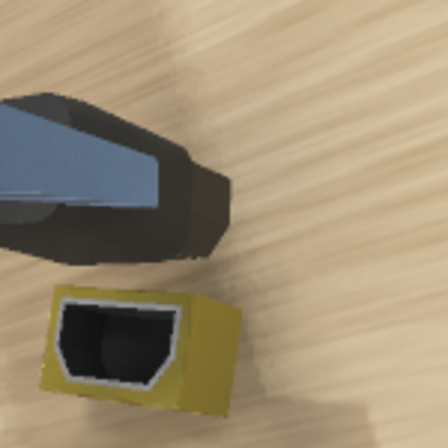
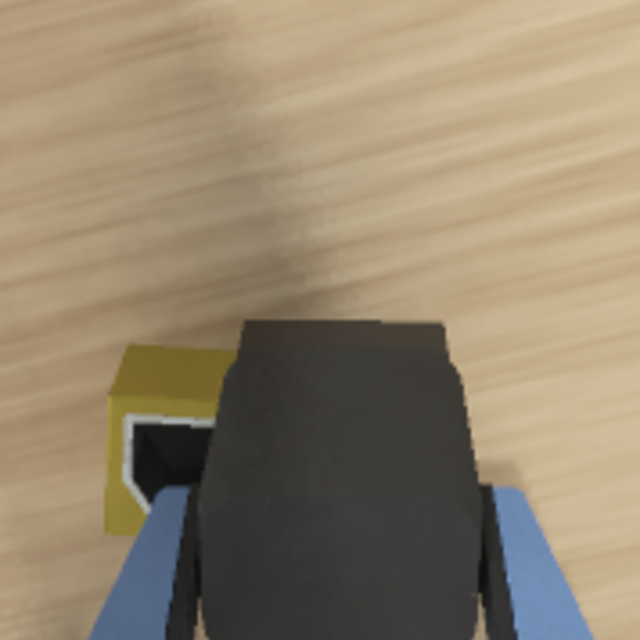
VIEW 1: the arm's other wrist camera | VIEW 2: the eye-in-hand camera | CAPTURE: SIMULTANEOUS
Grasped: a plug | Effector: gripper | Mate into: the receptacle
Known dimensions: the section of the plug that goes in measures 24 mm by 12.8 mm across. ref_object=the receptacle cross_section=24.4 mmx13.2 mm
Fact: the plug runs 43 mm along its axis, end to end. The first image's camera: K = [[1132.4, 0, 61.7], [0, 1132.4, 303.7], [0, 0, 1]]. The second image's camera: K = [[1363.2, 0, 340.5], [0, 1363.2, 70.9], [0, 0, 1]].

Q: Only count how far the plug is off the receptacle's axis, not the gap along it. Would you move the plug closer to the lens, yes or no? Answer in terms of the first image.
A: No
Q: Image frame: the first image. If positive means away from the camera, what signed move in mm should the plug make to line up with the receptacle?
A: +10 mm
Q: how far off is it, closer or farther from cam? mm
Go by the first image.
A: closer, 10 mm
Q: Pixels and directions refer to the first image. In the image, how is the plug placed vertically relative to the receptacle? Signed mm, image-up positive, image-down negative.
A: +23 mm
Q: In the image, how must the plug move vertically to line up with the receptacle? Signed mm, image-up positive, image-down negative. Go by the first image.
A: -23 mm
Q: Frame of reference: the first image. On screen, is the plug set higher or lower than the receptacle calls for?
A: higher
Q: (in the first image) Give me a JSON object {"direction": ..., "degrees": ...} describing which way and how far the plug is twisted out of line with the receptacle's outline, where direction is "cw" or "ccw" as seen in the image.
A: {"direction": "ccw", "degrees": 4}
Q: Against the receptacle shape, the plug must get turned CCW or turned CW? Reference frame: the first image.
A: CW
